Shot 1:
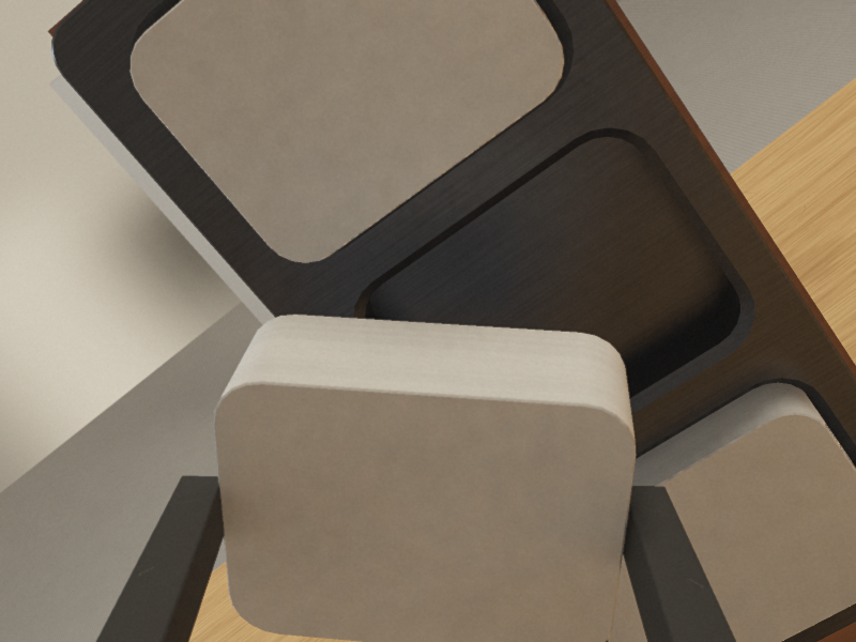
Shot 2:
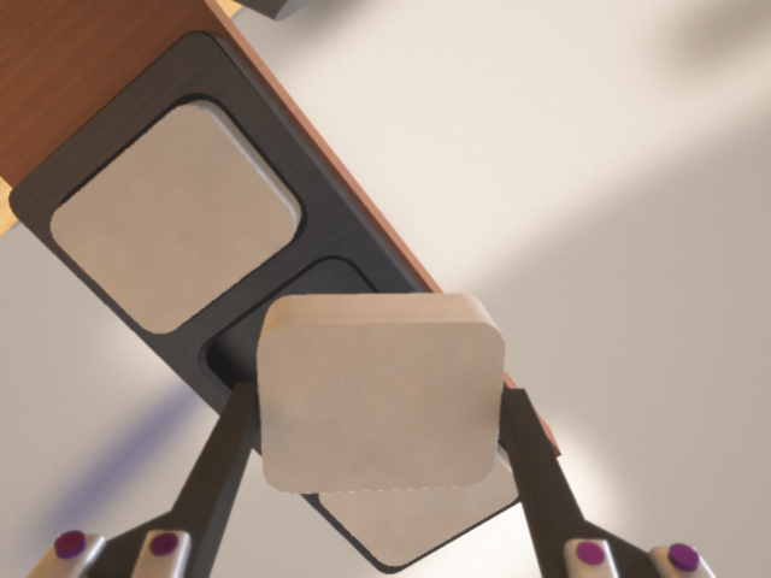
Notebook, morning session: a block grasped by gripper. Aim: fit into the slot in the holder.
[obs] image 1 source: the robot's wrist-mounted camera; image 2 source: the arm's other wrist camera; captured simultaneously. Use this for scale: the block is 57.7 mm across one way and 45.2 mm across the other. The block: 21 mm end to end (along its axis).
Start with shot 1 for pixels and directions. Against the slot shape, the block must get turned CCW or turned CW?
CCW

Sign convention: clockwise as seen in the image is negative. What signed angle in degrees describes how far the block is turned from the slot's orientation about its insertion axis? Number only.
-38

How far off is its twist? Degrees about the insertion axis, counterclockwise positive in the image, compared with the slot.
-38

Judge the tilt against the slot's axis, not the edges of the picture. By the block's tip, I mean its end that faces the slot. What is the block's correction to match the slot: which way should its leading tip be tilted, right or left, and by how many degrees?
Left, 4 degrees

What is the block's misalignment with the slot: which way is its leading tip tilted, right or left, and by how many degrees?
Right, 4 degrees

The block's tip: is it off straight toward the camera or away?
Toward, by 3°.

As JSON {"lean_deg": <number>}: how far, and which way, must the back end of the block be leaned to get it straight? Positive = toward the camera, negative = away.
{"lean_deg": 3}

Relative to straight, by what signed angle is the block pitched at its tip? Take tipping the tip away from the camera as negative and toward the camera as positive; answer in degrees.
+3°

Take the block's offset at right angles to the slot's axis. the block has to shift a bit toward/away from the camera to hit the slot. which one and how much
toward, 8.9 mm

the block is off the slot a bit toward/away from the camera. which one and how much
away, 8.9 mm

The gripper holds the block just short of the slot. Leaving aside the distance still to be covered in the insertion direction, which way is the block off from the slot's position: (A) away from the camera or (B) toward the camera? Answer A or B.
A

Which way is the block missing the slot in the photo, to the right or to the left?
It's missing it to the left.

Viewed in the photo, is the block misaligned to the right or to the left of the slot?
Left
